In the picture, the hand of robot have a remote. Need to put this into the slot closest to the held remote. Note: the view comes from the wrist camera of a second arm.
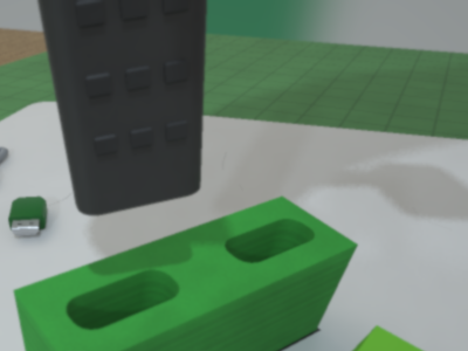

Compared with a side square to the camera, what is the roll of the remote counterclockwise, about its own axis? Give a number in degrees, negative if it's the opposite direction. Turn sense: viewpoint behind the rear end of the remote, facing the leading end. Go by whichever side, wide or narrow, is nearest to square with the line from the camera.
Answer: 14
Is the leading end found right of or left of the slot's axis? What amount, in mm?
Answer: 2.5 mm right
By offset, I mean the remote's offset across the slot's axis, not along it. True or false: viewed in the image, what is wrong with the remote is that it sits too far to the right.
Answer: True
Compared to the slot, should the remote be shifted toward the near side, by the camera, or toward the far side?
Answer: Toward the near side, 10.5 mm.
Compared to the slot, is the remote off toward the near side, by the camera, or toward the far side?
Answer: Toward the far side, 10.5 mm.
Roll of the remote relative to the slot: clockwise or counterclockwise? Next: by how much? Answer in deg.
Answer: 17° clockwise
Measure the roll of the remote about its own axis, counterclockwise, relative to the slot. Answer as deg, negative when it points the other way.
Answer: -17
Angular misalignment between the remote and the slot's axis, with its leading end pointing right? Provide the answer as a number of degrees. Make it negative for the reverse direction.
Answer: 7
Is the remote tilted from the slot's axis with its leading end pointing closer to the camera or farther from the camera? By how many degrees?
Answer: 0°
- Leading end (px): (138, 194)
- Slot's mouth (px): (124, 297)
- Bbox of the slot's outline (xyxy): [65, 269, 179, 329]
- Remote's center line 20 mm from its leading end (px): (132, 113)
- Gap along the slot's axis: 26.8 mm
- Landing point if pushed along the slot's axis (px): (133, 275)
